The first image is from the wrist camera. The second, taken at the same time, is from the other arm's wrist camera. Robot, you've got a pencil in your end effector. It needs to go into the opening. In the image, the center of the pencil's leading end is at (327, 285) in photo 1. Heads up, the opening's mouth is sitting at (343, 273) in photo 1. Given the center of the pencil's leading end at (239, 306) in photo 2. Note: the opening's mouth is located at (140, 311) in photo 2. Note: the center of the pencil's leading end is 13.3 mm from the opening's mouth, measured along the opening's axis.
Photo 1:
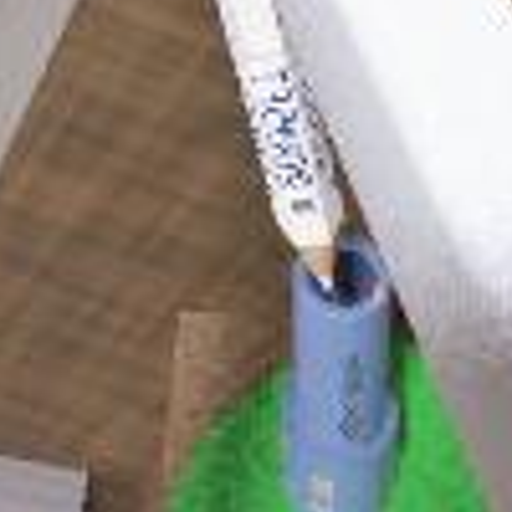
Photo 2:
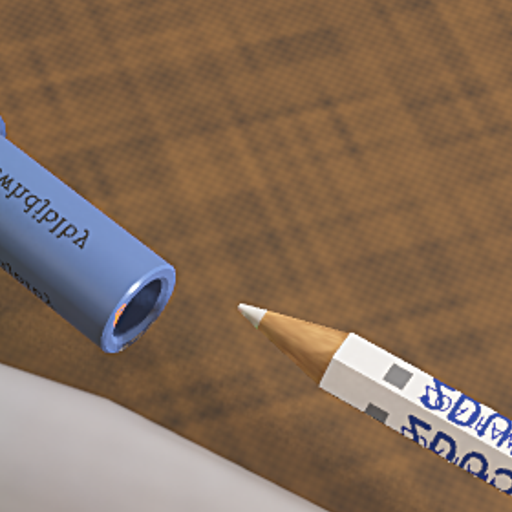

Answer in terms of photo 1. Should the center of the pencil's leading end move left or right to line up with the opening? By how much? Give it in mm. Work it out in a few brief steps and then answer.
Leading end at (327, 285), opening at (343, 273)
Gap along the axis ≈ 13.3 mm
Pushed straight in, it lands at (326, 343)
Its miss has a component of 15.0 px left
Scale that way ≈ 6.97 px/mm
Offset = 15.0 / 6.97 = 2.2 mm
Final answer: right, 2.2 mm

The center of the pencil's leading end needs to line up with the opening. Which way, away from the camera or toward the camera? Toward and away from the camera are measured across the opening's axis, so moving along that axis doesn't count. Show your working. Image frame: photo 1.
Photo 1: leading end at (327, 285), opening at (343, 273)
Photo 2: leading end at (239, 306), opening at (140, 311)
Let g be the gap along the axis, d the offset away from photo 1's camera, and s the offset to the right in photo 1
s ≈ -2.1 mm
In photo 1 it looks -1.7 mm out along the axis: 0.58 g + 0.81 d + 0.01 s = -1.7
In photo 2 it looks 9.4 mm out along the axis: 0.94 g + 0.3 d - 0.19 s = 9.4
Solving: g = 13.3 mm, d = -11.6 mm
Final answer: away

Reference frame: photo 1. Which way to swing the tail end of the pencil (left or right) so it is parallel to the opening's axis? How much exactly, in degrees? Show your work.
Leading end at (327, 285)
50 mm back along its center line: (262, 26)
If it were straight, that would be at (331, 22)
The difference has a component of 68.6 px left
At about 8.55 px/mm, that's 68.6 / 8.55 = 8.0 mm
Its tail end leans asin(8.0 / 50) = 9° that way, so its leading end points right
Final answer: right, 9 degrees
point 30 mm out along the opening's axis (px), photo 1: (346, 137)
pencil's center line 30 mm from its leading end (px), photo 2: (451, 425)
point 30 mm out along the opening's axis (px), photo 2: (312, 446)
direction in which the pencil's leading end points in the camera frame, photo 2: [-0.81, -0.51, 0.30]
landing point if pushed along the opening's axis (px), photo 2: (161, 247)

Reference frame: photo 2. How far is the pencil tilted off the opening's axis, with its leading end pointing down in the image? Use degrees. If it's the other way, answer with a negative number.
8

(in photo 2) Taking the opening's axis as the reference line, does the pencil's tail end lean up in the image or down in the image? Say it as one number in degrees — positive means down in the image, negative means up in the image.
-8
